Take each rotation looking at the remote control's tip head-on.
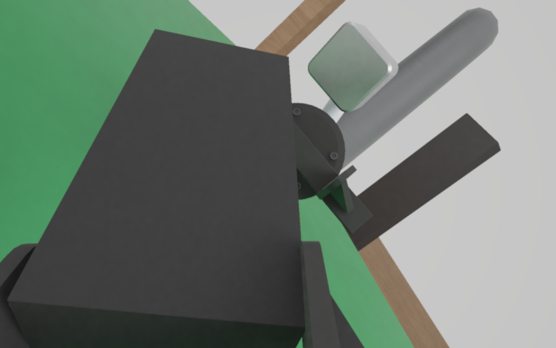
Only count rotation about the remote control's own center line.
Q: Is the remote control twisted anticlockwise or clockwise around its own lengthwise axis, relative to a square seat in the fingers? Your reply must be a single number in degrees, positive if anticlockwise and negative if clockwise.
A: 12

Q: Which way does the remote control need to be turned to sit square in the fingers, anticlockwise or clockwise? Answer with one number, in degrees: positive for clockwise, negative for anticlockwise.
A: 12
